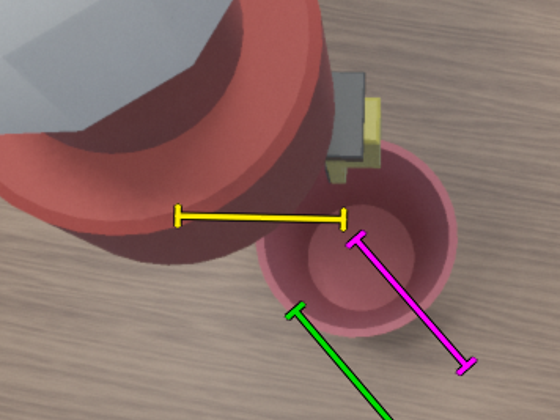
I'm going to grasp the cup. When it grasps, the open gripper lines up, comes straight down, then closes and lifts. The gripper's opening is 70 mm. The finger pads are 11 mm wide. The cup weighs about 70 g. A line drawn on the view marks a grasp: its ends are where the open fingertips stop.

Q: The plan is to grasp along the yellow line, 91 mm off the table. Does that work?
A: No
